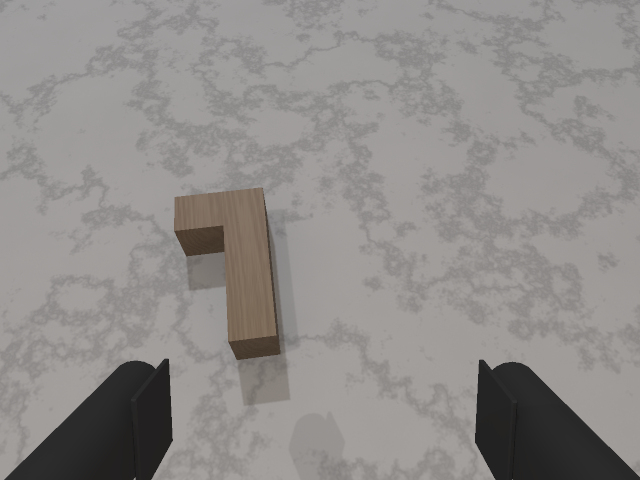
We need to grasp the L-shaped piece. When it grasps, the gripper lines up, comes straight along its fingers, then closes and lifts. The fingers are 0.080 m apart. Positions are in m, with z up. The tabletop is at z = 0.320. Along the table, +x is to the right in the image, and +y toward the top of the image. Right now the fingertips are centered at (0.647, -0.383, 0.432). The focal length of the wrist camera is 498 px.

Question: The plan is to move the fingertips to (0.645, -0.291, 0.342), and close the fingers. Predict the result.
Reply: A finger hits the L-shaped piece on the way in.

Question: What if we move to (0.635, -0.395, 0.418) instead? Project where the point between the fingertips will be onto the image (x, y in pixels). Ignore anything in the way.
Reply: (282, 459)

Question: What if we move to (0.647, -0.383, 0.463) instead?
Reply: (323, 364)

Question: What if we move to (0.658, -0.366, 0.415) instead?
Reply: (358, 357)

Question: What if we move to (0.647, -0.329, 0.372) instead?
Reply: (323, 304)

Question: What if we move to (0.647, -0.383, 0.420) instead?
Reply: (323, 411)

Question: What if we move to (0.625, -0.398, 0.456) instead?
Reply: (218, 443)

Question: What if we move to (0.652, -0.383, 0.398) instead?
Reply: (339, 426)

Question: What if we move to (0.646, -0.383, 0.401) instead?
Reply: (319, 425)
